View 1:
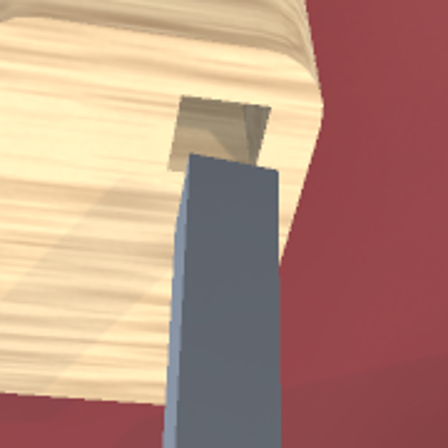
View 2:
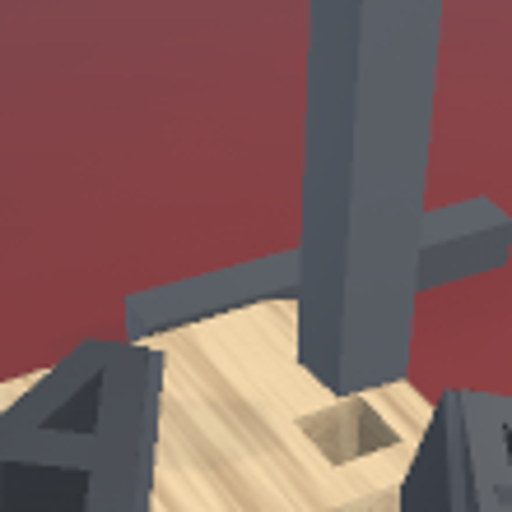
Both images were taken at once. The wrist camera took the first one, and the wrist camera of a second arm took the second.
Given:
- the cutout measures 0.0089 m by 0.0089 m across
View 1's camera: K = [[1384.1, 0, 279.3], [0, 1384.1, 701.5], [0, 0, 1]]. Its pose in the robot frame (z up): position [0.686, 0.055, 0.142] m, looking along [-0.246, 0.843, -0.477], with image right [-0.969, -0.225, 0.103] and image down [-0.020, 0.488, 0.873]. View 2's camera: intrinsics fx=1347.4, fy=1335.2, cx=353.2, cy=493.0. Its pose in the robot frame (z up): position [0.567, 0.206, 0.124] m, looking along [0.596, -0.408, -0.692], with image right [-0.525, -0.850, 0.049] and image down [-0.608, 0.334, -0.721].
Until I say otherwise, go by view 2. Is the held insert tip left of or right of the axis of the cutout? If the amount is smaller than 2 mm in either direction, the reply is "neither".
neither
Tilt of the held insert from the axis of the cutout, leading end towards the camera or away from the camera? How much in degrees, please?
8 degrees towards
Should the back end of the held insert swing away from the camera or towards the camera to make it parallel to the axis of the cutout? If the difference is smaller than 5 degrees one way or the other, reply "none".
towards
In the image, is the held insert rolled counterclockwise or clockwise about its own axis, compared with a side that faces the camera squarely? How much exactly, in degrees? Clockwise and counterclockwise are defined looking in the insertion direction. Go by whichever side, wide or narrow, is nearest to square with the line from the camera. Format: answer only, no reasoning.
34 degrees counterclockwise
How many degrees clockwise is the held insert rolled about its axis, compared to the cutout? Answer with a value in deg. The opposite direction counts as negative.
0
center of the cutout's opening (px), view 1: (218, 139)
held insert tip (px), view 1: (225, 199)
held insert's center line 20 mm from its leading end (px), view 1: (222, 339)
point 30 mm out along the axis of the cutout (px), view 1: (246, 369)
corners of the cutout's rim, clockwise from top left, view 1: (181, 94), (271, 106), (252, 180), (166, 170)
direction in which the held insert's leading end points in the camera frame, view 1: [-0.01, -0.82, 0.57]
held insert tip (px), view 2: (351, 370)
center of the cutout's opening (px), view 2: (347, 430)
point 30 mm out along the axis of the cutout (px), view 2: (362, 191)
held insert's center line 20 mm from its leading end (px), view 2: (363, 192)
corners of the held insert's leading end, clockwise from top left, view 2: (296, 361), (363, 344), (407, 379), (338, 398)
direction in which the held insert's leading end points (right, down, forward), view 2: [-0.06, 0.81, 0.58]
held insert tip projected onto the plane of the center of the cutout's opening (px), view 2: (347, 430)
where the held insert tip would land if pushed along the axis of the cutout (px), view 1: (218, 139)
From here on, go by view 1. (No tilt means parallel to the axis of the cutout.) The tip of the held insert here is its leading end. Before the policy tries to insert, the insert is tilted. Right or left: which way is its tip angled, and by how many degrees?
Right, 5 degrees
